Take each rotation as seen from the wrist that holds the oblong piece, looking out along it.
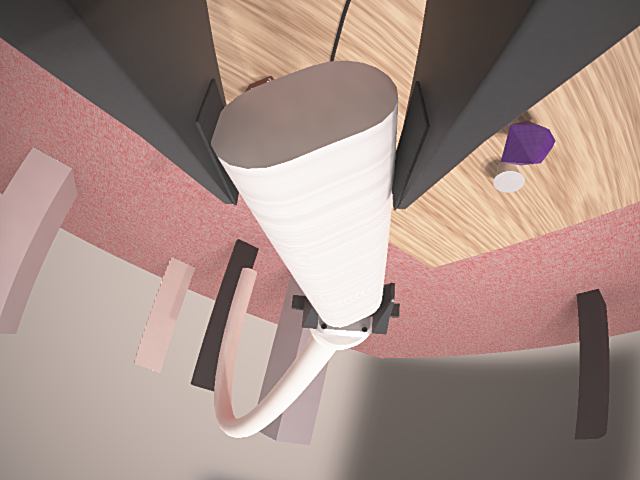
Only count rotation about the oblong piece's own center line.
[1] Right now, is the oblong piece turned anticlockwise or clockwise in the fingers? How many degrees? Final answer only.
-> Anticlockwise, 24.8°
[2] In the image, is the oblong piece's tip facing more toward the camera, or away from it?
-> Away
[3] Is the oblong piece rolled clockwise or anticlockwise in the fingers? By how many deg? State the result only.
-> Anticlockwise, 24.8°
